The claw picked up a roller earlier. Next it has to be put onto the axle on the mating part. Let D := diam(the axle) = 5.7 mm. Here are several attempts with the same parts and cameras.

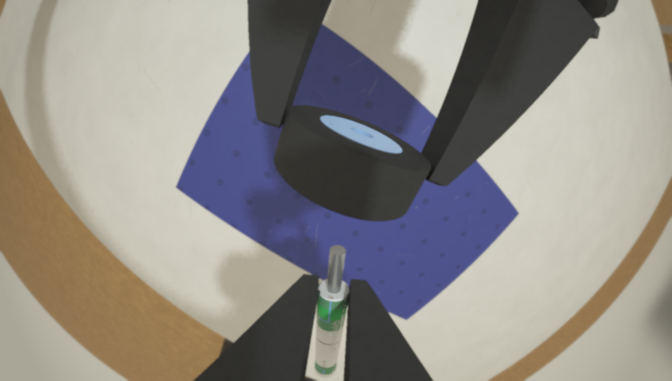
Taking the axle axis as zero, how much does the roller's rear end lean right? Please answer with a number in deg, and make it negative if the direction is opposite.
16
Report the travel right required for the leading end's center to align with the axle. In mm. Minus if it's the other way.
0.6
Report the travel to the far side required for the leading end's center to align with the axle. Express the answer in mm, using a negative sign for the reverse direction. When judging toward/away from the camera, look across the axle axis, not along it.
1.2
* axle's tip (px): (337, 250)

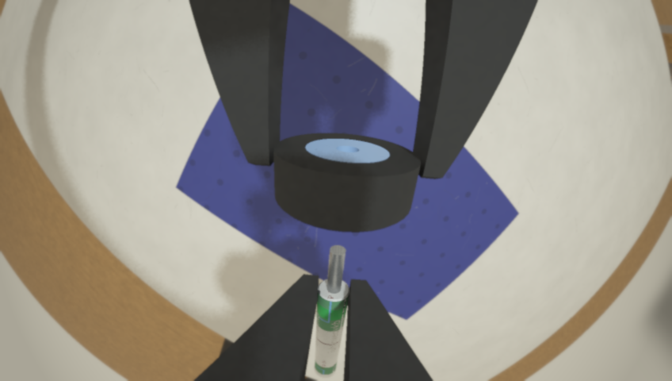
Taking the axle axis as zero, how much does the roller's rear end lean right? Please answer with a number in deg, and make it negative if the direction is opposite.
0
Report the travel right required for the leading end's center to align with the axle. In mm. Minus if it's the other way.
0.0
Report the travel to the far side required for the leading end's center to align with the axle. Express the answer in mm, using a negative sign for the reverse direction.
0.0
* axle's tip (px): (337, 250)

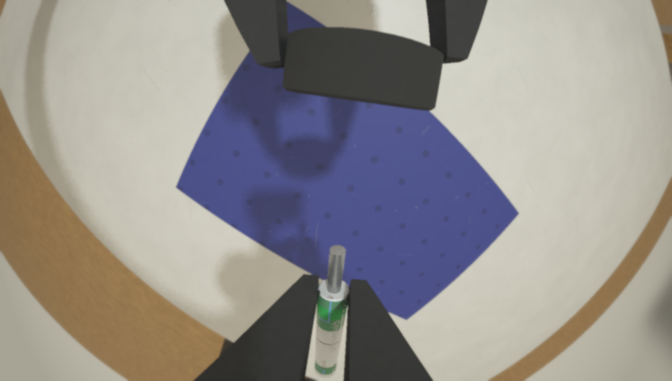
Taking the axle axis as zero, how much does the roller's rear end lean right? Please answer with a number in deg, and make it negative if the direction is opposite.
2
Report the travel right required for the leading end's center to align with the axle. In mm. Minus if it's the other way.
-1.7
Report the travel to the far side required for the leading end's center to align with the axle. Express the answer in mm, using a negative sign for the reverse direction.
-1.2
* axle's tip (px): (337, 250)

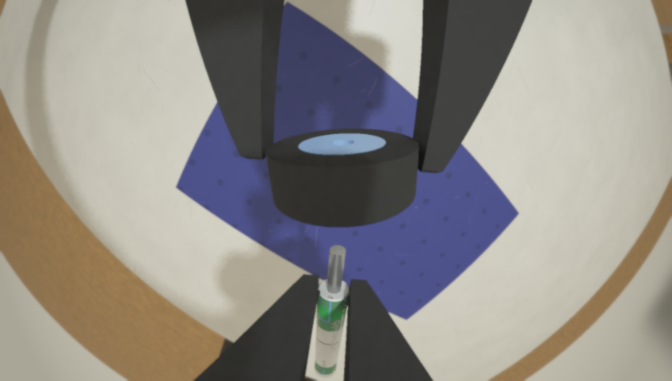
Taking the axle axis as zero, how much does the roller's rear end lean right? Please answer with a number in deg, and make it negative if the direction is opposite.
-8
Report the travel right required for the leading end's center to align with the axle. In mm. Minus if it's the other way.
-0.1
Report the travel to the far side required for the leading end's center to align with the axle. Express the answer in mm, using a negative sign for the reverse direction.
2.0
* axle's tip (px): (337, 250)

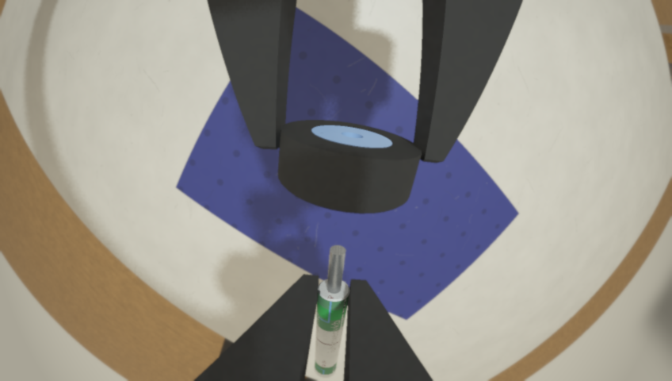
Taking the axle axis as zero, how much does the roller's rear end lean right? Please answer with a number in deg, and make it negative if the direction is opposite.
4
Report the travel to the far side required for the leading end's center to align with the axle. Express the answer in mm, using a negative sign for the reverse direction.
-3.8
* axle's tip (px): (337, 250)

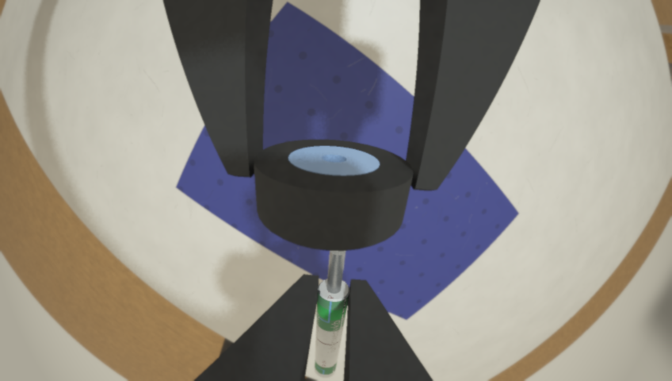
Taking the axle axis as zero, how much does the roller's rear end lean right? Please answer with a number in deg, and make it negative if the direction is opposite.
0
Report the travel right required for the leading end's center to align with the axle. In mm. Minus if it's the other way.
3.5
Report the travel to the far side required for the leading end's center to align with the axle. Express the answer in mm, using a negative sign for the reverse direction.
6.2
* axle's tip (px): (337, 250)

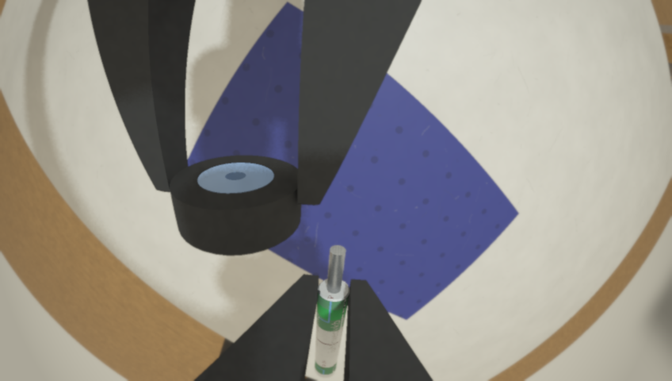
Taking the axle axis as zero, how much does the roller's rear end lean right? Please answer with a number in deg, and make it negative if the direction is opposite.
1
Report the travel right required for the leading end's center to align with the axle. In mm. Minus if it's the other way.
34.0
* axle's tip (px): (337, 250)
